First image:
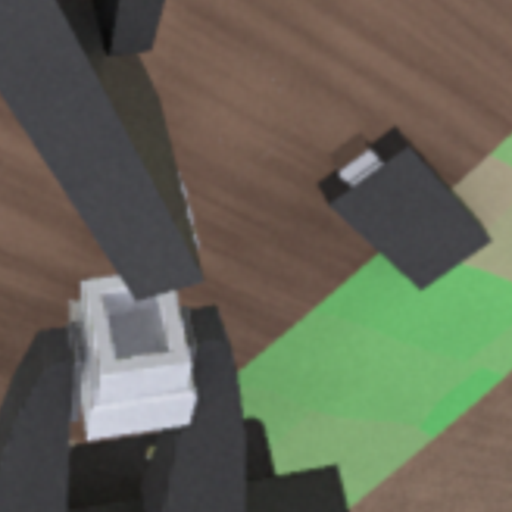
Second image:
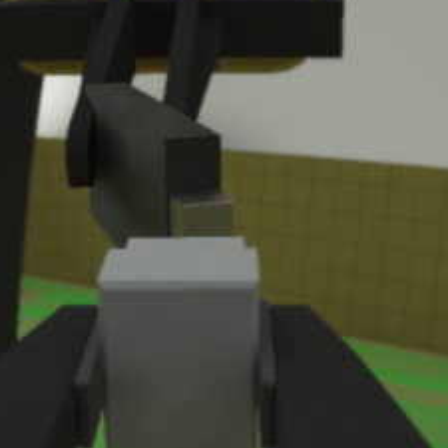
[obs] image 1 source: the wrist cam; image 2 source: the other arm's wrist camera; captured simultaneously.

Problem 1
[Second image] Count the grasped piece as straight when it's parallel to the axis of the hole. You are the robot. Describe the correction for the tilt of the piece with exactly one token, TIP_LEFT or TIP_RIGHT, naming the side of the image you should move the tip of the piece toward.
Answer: TIP_LEFT
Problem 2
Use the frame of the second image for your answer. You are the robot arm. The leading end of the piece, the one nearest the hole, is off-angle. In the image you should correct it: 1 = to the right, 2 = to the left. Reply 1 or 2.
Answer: 2
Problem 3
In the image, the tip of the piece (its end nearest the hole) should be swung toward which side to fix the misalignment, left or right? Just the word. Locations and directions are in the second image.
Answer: left
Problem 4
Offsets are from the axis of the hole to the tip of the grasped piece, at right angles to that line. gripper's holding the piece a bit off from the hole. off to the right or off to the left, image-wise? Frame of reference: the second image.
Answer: to the right
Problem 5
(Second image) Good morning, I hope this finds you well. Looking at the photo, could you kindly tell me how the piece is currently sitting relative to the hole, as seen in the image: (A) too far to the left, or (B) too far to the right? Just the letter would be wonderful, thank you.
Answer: B
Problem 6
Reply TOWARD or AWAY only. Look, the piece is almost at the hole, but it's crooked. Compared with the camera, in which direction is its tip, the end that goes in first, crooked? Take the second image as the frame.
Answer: TOWARD
